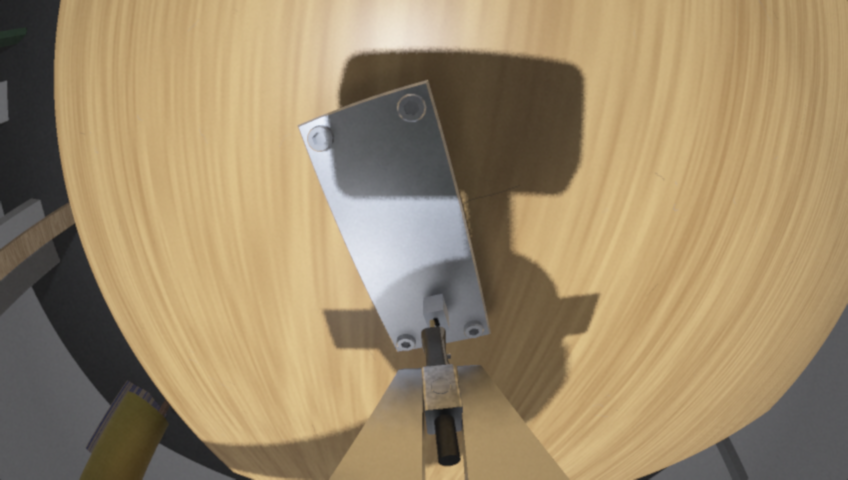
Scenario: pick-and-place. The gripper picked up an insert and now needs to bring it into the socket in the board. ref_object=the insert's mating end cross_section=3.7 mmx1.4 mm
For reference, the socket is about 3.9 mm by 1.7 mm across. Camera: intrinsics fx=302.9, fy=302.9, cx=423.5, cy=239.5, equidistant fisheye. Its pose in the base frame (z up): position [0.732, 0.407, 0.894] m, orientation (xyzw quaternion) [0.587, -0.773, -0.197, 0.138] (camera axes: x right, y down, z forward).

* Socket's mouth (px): (436,322)
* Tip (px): (431,323)
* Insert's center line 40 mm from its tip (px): (448,450)
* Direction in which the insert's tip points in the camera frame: [-0.06, -0.41, 0.91]
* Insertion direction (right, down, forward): [0.02, -0.47, 0.88]
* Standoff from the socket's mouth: 2.5 mm
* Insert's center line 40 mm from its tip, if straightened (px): (432,455)
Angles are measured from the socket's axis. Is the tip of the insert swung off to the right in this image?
No.
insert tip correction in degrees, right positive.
4
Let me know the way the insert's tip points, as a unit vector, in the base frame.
[-0.04, 0.09, -1.00]
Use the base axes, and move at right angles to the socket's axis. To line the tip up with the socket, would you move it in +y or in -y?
-y
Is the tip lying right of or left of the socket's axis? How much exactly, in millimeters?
Left, 1.4 mm
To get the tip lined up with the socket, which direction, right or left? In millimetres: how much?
Right, 1.4 mm
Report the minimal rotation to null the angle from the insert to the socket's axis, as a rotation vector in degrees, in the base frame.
[-5, -2, 0]
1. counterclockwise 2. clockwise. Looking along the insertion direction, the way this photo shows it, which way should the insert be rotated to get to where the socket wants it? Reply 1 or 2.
1
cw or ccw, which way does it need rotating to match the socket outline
ccw
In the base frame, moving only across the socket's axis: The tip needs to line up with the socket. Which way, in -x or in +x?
-x
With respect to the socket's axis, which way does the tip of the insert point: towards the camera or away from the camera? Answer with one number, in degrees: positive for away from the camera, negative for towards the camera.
4
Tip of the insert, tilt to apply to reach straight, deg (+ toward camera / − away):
4°
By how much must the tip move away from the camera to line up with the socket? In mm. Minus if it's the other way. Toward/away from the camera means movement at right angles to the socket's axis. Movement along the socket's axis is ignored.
1.6
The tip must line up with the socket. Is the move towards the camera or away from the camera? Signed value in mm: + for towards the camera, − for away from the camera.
-1.6
